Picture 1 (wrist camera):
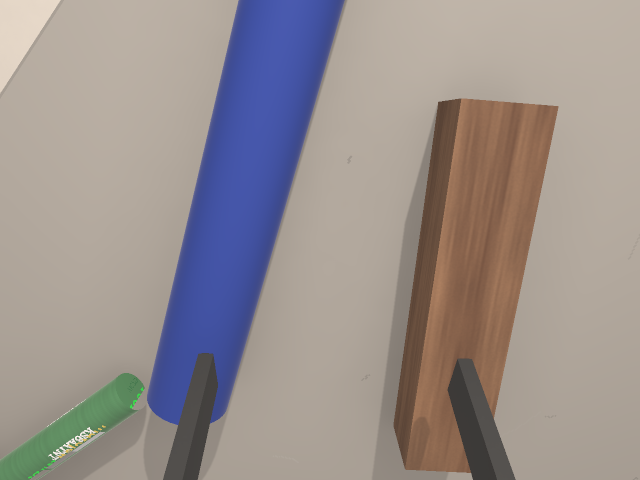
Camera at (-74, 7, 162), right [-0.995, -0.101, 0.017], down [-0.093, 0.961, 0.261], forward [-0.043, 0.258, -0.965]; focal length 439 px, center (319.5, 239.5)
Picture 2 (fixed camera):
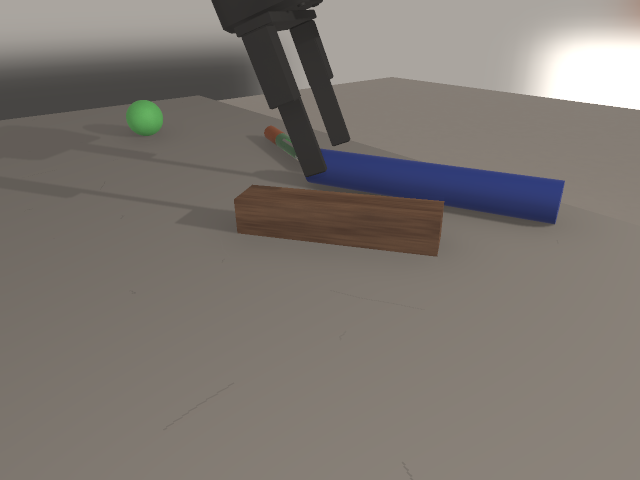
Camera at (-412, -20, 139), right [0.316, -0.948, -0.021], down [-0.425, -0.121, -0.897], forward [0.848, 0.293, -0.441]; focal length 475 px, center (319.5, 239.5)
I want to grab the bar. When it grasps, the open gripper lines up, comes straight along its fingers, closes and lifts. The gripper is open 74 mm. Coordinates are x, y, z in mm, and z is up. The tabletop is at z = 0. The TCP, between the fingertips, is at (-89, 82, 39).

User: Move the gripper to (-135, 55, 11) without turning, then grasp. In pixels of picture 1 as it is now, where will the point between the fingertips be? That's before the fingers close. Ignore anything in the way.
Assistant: (466, 272)

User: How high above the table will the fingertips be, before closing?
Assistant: 11 mm

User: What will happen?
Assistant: It's held firmly, and lifts cleanly.

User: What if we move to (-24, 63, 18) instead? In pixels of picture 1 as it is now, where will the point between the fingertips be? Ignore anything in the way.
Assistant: (151, 273)
